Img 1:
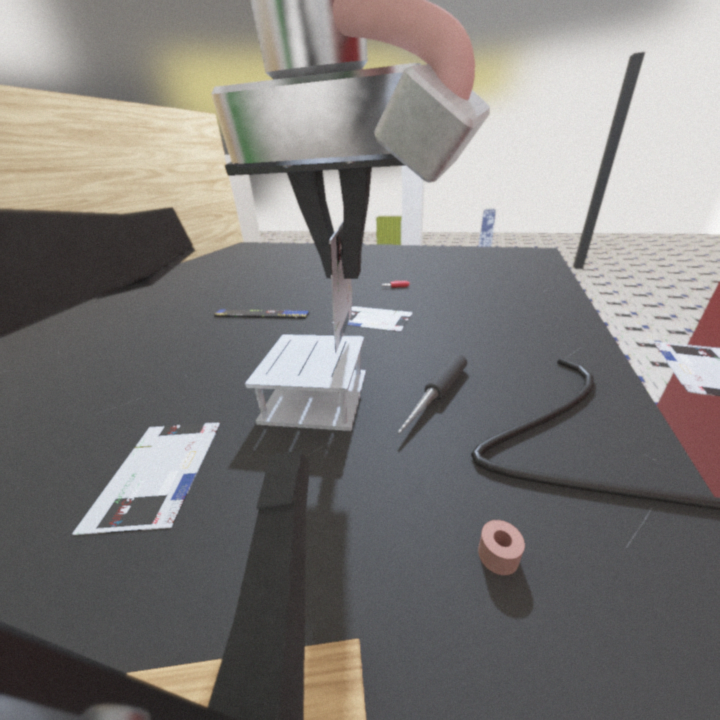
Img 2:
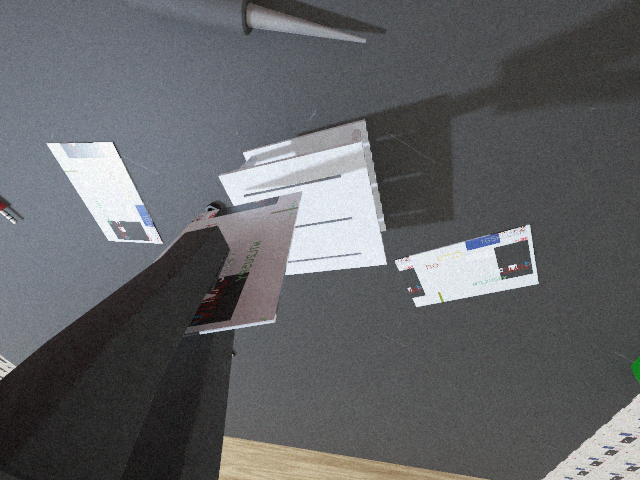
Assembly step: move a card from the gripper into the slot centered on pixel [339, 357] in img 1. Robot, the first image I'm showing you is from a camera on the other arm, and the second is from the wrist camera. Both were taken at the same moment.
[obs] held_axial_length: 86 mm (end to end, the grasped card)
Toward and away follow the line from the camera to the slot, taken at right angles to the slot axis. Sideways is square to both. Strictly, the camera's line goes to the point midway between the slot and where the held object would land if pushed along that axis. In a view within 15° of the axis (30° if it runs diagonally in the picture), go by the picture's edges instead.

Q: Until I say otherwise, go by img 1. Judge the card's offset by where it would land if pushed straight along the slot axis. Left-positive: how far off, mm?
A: -5.5 mm
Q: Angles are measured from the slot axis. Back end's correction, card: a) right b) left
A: b
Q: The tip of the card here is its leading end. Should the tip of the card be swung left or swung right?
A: It should be swung right.
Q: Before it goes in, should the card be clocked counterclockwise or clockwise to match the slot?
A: counterclockwise
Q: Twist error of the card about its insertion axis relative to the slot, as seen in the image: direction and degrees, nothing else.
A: clockwise 3°
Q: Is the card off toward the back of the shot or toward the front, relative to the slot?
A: Toward the back
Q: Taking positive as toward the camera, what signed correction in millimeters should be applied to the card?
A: +17.1 mm
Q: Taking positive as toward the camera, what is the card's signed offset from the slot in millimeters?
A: -17.1 mm
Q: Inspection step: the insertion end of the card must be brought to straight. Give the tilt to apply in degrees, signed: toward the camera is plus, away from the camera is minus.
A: 11°
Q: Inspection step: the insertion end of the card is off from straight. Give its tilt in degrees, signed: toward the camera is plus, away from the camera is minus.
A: -11°
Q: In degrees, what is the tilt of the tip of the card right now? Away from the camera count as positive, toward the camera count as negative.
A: +11°
